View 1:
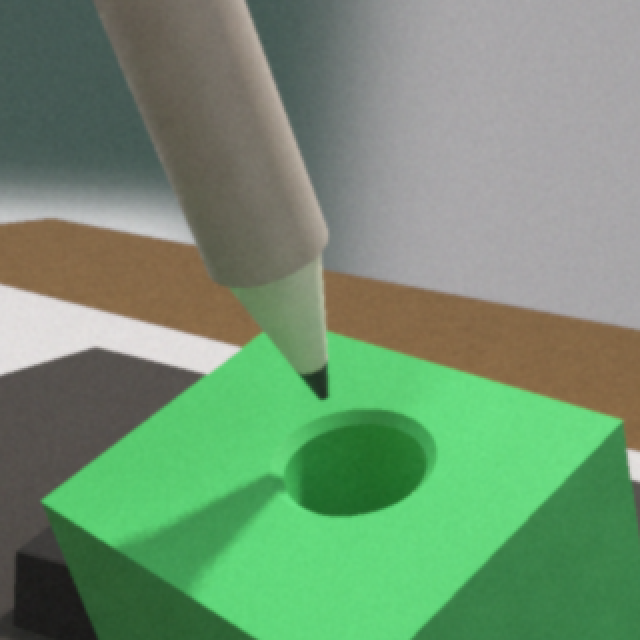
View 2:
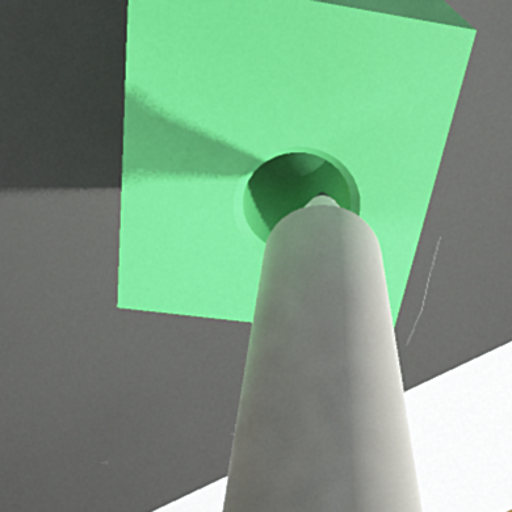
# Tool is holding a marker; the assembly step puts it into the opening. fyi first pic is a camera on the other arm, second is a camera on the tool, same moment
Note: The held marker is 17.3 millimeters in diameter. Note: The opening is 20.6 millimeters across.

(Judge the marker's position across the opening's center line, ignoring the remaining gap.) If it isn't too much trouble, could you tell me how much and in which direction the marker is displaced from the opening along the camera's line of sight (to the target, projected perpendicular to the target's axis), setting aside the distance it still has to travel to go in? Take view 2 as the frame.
5 mm toward the camera
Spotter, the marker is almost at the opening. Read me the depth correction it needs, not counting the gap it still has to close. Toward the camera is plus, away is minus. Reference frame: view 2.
-5 mm
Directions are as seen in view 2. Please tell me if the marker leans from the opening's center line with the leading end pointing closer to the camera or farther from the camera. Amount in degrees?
3.5 degrees farther
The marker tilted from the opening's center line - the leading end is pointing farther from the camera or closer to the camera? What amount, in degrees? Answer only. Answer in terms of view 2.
3.5 degrees farther
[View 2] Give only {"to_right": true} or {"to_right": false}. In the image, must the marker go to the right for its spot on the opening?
{"to_right": false}
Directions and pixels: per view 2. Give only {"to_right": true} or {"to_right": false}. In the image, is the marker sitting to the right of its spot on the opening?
{"to_right": true}
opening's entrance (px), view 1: [351, 459]
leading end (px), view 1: [323, 396]
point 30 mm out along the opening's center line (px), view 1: [303, 283]
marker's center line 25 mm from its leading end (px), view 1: [269, 257]
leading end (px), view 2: [322, 196]
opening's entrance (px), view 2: [297, 207]
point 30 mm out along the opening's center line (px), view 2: [305, 289]
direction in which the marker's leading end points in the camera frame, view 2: [0.00, -0.51, 0.86]
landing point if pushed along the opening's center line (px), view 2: [319, 180]
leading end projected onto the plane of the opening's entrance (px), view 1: [334, 434]
